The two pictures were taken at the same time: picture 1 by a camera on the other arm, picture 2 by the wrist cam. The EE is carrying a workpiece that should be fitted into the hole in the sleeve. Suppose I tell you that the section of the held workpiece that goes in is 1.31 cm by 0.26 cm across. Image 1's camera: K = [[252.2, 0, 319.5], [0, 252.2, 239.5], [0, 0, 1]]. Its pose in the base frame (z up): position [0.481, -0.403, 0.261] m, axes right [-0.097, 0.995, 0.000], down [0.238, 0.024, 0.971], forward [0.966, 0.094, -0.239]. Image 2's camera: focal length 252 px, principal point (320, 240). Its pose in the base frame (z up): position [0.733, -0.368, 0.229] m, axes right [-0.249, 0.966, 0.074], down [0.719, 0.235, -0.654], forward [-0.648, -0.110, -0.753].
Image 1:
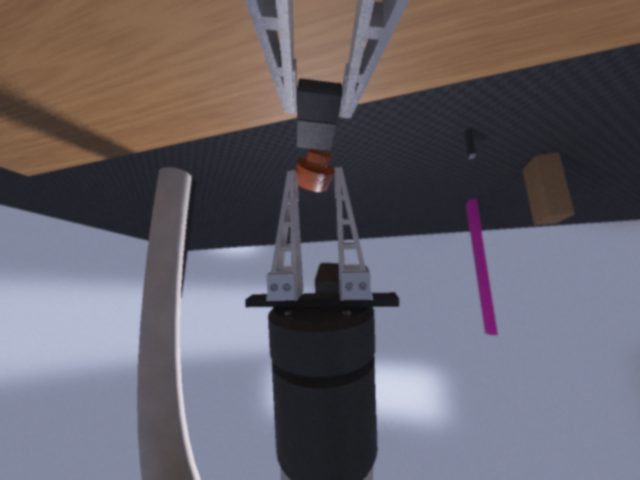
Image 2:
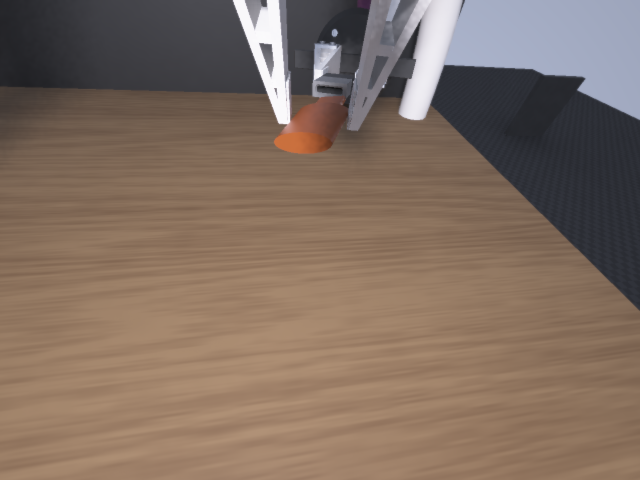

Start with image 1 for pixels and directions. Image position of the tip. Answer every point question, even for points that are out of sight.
(319, 153)
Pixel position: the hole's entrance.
(314, 143)
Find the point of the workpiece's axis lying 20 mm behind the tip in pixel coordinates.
(315, 169)
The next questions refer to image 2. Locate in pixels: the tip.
(332, 99)
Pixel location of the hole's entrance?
(329, 90)
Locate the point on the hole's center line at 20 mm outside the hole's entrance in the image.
(320, 98)
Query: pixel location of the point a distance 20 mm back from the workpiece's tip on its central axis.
(320, 117)
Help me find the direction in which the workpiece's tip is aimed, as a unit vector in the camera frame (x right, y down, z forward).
[0.30, -0.74, 0.61]
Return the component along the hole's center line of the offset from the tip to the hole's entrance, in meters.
0.0089
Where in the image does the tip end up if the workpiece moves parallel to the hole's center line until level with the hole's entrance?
(336, 95)
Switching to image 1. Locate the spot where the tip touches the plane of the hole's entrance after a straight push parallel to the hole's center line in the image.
(321, 141)
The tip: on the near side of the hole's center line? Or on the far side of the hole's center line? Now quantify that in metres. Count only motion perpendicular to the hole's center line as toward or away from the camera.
0.0021 m to the far side
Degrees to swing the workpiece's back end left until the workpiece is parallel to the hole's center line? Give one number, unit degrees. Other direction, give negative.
-4.2
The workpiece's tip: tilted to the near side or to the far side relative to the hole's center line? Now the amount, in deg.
10.3° to the near side
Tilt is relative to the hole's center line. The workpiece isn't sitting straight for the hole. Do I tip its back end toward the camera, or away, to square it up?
Toward
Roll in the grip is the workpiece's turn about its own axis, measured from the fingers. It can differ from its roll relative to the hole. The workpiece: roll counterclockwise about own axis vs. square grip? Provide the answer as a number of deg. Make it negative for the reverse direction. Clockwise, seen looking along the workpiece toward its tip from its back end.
14.2
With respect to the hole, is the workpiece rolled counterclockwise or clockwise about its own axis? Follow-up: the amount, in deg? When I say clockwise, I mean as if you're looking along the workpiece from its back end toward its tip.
9.7° counterclockwise
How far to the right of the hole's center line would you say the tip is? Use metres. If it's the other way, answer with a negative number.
0.0036
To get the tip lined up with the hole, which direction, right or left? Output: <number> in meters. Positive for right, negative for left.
-0.0036
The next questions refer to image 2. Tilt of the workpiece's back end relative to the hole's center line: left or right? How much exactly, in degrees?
4.3° left
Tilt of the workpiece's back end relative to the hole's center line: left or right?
Left
